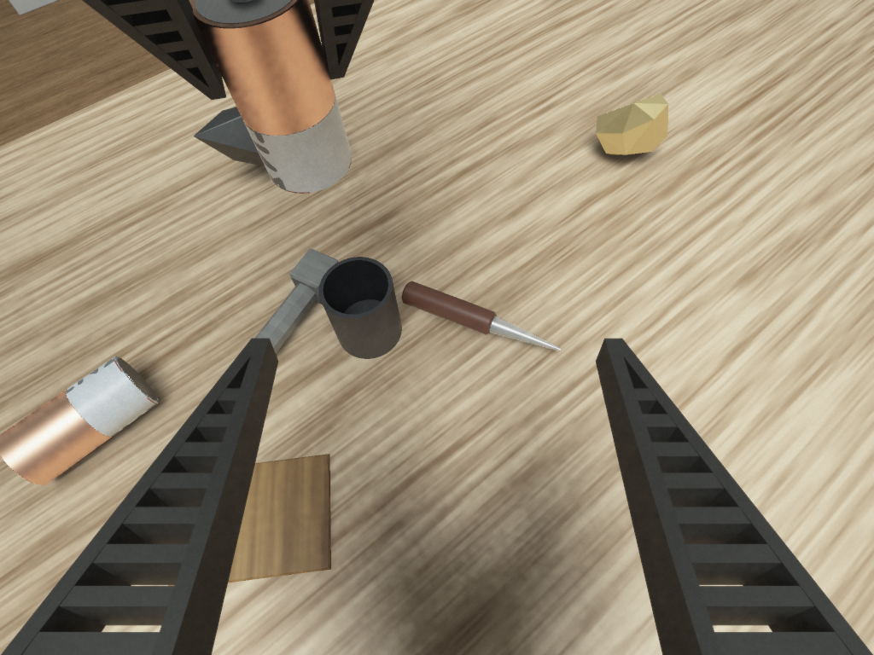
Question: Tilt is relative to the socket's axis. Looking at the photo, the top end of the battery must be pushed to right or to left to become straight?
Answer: right
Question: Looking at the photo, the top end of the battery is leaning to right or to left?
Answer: left
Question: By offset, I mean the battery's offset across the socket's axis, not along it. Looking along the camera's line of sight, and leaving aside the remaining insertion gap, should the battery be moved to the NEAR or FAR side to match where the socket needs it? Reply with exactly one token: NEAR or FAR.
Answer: NEAR
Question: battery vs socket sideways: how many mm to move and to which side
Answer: 1.5 mm, right
